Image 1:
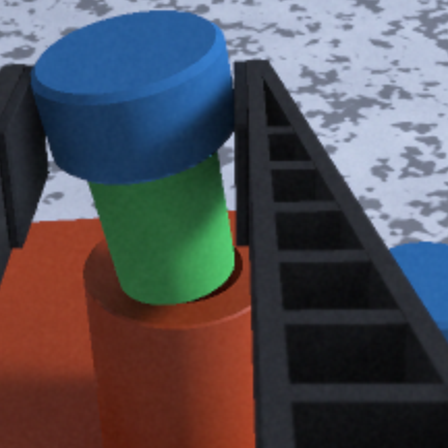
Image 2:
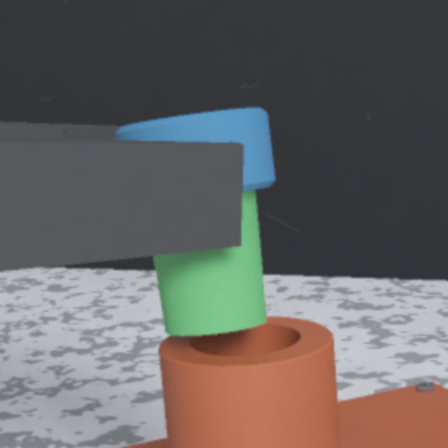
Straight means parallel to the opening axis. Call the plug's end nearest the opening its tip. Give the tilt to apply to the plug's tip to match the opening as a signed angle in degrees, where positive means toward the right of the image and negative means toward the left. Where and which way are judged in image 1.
-8°

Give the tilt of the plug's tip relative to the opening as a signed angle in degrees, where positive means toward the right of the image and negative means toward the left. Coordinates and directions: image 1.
+8°

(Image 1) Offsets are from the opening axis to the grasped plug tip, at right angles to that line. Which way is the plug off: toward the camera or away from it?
Toward the camera, 5.1 mm.

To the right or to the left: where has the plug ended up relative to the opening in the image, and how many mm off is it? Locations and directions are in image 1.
To the left, 0.6 mm

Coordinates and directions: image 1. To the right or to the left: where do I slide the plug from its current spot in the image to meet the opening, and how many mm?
To the right, 0.6 mm

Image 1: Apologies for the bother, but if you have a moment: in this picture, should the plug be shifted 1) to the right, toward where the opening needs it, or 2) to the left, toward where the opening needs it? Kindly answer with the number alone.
1
